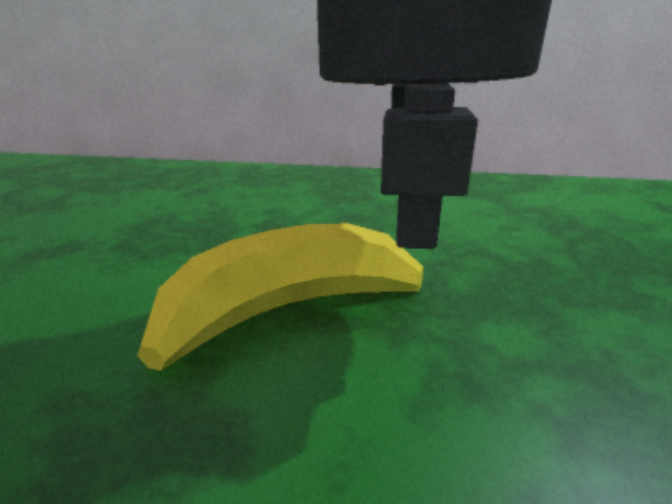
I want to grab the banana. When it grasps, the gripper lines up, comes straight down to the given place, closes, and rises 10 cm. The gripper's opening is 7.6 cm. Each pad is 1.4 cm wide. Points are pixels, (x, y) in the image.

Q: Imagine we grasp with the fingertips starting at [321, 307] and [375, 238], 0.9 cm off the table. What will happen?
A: It's held firmly, and lifts cleanly.
